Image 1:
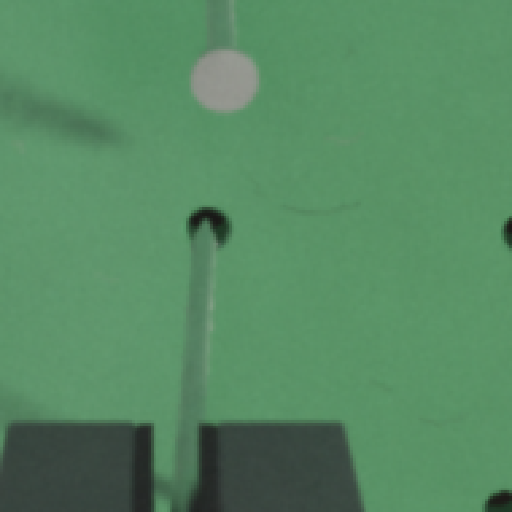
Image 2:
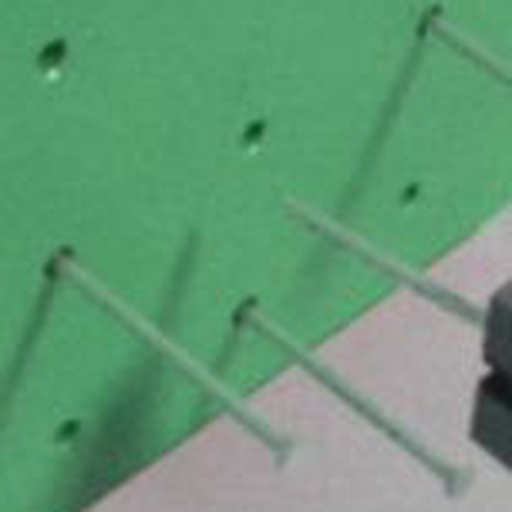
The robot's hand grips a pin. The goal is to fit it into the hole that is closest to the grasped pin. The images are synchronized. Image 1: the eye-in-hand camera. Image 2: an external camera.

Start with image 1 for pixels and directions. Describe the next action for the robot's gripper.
Swing the pin's rear end 4 deg right and 10 deg closer to the camera, pivoting on its tip. Shift the pin 4.6 mm farther from the camera. Then guide it straight in.
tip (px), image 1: (205, 221)
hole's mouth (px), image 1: (207, 228)
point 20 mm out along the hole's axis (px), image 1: (211, 340)
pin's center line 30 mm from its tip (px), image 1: (187, 471)
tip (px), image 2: (272, 196)
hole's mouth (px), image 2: (253, 137)
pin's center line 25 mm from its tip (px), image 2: (461, 308)
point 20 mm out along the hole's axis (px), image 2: (381, 233)
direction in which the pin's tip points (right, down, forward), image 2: [-0.81, -0.52, 0.28]
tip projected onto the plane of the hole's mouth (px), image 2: (223, 158)
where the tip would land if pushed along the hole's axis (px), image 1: (204, 182)
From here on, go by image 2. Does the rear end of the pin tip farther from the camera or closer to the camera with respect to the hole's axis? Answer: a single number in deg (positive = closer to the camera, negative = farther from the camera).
-8
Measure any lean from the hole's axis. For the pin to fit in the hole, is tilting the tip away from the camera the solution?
Yes
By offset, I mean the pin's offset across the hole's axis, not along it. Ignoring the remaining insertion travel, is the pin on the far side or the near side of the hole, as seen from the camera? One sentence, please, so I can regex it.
It is on the near side.
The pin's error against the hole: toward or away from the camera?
Toward
